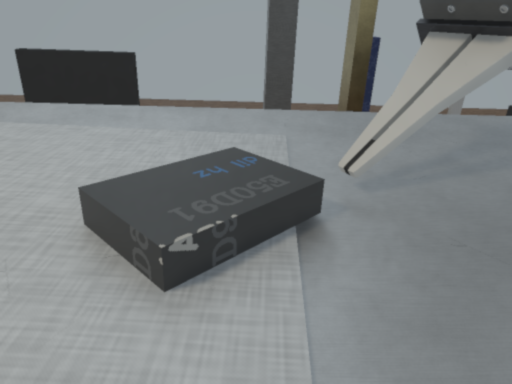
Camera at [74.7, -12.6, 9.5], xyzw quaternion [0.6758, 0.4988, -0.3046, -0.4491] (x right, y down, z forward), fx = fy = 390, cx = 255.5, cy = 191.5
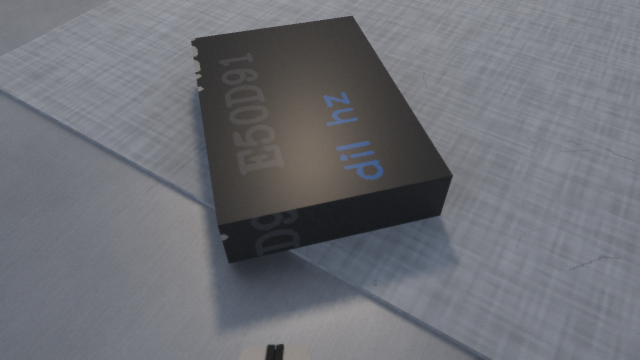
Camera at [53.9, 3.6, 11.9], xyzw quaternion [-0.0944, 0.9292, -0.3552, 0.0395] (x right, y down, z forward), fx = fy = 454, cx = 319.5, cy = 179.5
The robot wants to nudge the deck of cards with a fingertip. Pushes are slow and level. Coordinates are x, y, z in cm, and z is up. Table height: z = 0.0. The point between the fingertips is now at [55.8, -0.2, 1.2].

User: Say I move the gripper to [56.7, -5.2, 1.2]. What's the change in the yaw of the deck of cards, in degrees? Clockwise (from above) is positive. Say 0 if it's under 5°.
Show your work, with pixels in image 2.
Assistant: The push goes from [276, 355] to [292, 191].
In image 2, it goes mostly up.
The center of mass is at [301, 117]. Projected to the push's height, it's at [301, 112].
The push's line passes through the center of mass.
Pushing up, through the center of mass, slides it with almost no turn.
Answer: 0
